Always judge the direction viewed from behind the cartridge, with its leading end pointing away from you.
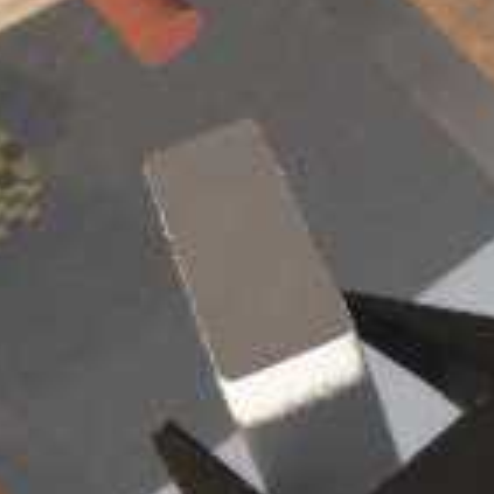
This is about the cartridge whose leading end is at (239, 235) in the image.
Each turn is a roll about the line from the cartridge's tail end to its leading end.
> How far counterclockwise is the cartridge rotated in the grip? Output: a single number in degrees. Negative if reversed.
+23
